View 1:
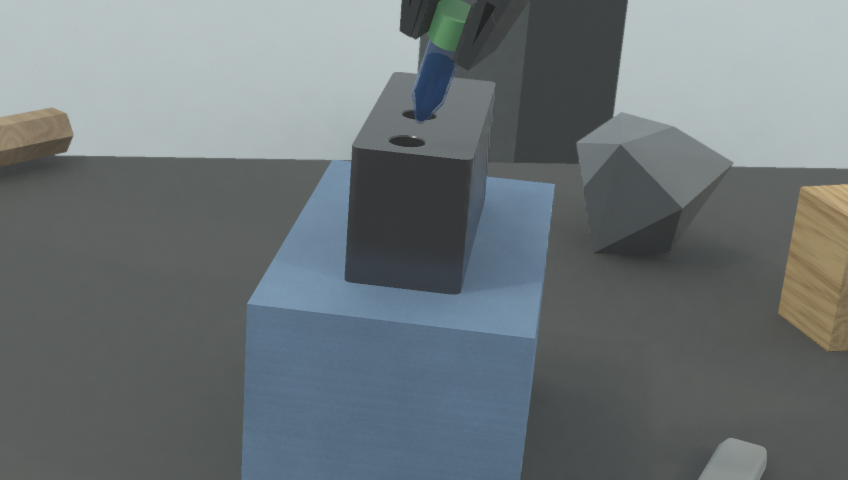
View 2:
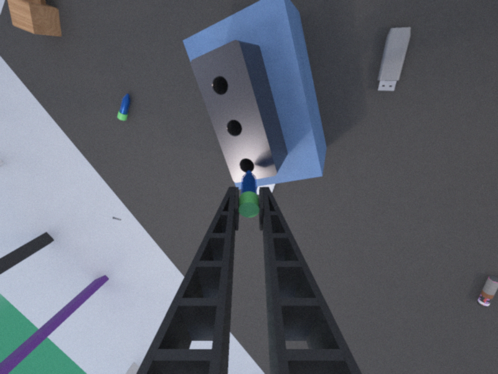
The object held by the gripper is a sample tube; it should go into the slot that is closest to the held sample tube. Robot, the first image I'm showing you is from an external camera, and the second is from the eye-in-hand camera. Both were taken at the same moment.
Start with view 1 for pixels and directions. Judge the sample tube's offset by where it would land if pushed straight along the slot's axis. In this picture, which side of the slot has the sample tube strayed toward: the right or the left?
It has strayed toward the right.
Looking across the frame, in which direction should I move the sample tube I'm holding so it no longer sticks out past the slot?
To the left.
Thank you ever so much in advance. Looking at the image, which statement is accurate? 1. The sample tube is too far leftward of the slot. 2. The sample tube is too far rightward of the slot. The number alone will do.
2
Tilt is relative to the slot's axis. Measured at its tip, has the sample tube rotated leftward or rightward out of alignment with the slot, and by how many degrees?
Leftward, 12°
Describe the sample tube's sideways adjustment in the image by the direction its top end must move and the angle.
Left, 12°
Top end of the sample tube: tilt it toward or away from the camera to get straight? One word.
away
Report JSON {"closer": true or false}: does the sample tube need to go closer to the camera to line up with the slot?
{"closer": false}
